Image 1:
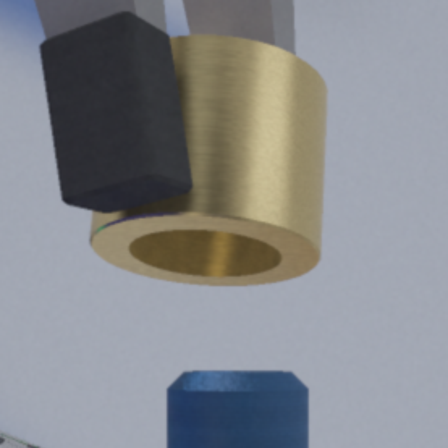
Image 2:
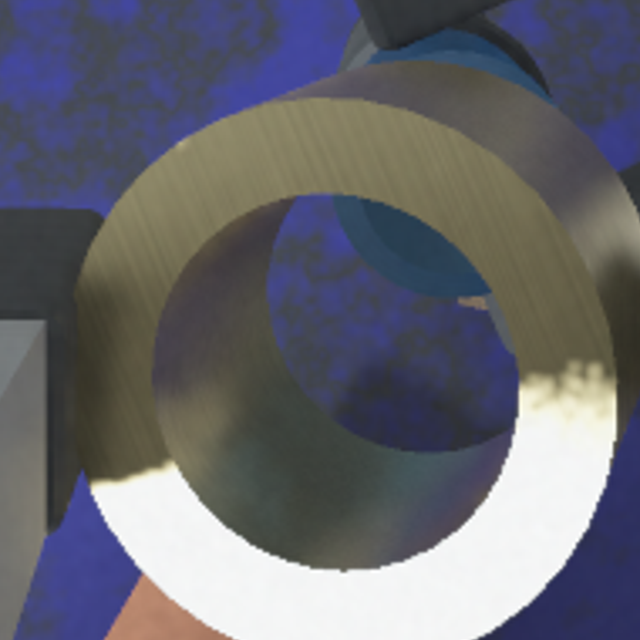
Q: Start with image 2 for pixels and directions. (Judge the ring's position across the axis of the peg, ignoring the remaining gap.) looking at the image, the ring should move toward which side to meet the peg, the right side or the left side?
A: the right side
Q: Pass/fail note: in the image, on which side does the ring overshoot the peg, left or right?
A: Left
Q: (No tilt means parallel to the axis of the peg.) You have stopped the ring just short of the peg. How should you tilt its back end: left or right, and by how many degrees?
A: Right, 13°
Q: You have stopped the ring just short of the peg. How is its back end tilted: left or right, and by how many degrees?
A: Left, 13°
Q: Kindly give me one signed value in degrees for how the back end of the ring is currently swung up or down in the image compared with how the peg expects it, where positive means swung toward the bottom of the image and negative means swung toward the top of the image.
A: +2°
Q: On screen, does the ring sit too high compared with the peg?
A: No
